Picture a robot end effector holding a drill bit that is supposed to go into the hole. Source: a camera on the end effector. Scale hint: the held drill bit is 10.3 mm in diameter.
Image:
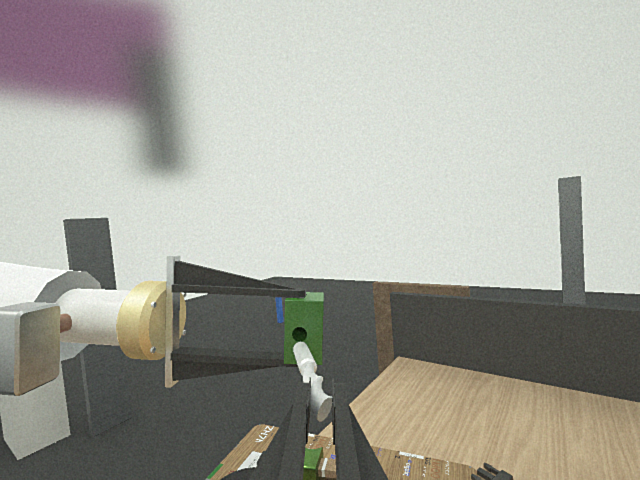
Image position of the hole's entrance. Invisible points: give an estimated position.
[299, 334]

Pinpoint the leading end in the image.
[300, 348]

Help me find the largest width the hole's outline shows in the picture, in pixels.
15

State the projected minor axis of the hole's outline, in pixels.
15

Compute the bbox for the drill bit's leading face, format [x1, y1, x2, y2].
[294, 342, 306, 354]

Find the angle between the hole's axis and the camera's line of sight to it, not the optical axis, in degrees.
17

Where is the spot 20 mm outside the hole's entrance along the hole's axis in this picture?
[297, 343]

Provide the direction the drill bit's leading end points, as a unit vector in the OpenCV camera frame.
[-0.16, 0.08, 0.98]

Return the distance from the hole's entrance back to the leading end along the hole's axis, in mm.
7.9

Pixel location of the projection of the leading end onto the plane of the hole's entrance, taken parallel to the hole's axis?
[301, 345]

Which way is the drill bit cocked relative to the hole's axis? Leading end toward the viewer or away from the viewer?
away

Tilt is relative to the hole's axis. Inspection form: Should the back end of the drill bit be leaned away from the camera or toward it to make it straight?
The back end should be leaned 7° away from the camera.

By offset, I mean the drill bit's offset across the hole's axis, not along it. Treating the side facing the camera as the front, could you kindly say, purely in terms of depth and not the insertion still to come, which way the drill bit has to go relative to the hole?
Toward the front

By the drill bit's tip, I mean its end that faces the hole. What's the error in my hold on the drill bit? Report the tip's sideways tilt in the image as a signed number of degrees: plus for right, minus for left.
-9°

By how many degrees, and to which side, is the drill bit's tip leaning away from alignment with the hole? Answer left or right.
9 degrees, left
